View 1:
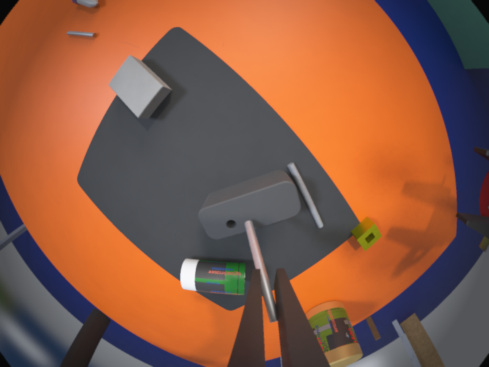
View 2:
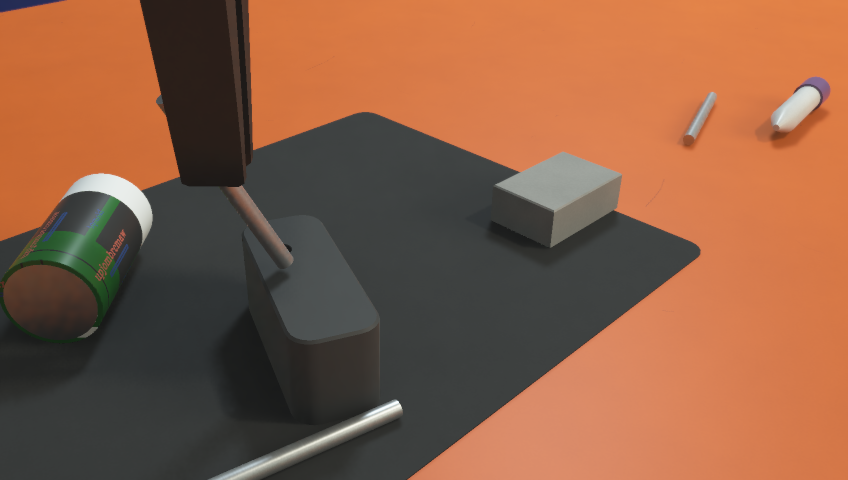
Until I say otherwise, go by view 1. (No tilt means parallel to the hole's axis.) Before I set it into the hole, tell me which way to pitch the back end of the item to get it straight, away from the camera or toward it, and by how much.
Toward the camera by 22°

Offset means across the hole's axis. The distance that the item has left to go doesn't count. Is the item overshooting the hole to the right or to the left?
right

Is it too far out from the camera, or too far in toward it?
Too far in toward the camera, 4.3 mm.

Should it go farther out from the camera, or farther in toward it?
Farther out from the camera, 4.3 mm.

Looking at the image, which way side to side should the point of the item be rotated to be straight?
Right

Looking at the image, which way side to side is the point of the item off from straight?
Left

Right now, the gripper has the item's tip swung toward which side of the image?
Left
